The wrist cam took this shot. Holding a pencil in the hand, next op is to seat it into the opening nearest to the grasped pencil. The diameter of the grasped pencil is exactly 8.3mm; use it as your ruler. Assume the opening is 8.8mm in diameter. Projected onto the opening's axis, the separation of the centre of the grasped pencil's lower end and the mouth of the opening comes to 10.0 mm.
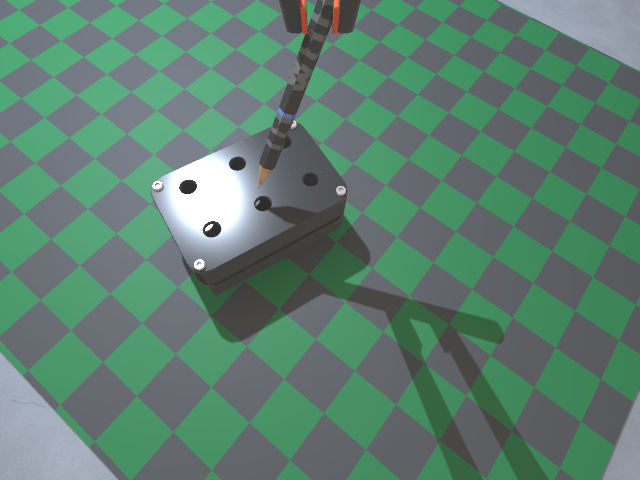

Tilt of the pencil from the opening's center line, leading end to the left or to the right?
left

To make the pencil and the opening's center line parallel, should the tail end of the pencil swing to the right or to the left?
left

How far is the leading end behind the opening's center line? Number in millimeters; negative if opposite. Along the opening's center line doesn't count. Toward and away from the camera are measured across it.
+3

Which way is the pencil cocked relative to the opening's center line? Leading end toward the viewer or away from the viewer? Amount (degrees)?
16° toward

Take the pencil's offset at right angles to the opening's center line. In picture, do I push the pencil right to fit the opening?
Yes

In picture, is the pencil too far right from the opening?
No
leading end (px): [258, 188]
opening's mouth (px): [263, 203]
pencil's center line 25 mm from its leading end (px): [272, 149]
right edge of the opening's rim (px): [271, 202]
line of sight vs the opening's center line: 30°
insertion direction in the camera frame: [-0.03, 0.41, 0.91]
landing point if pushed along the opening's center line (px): [260, 198]
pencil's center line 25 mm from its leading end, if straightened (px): [252, 159]
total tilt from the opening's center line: 30°
